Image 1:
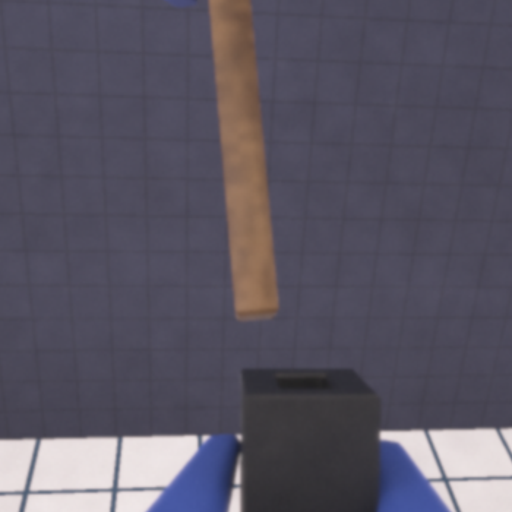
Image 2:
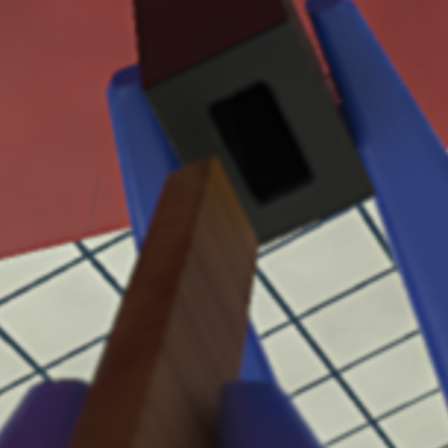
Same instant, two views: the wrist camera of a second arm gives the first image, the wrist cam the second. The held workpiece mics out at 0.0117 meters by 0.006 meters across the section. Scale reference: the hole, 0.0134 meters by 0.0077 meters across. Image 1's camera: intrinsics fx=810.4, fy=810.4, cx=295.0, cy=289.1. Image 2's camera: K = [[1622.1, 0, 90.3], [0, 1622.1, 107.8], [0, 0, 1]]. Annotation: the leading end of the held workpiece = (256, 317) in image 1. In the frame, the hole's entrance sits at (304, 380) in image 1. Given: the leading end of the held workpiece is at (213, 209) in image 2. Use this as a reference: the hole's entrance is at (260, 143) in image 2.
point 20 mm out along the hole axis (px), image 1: (305, 245)
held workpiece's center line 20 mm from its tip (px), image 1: (245, 184)
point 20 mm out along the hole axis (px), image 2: (280, 215)
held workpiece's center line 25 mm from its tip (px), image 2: (193, 289)
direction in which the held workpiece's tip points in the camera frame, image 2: [0.15, -0.24, 0.96]
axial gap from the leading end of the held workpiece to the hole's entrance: 9 mm
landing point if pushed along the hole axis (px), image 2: (207, 176)
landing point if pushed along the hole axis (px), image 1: (256, 381)

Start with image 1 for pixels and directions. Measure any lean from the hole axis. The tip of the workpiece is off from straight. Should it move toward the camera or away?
away

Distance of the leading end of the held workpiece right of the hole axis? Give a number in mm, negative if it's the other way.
-7

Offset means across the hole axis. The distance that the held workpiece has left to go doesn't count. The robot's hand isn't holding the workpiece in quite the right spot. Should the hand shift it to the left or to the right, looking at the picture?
It should shift it to the right.

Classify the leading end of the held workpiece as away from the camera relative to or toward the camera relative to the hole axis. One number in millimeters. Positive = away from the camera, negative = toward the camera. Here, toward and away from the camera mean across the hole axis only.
-1
